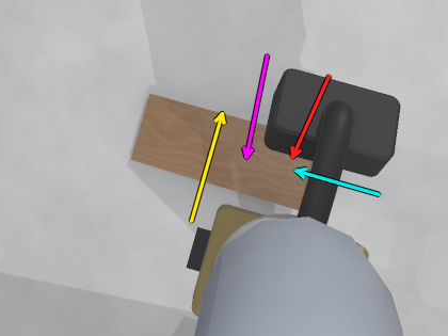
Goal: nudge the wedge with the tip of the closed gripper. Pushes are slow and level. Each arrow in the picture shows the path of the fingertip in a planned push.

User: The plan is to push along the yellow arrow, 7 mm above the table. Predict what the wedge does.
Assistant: It slides, and turns clockwise by about 40° (seen from above).
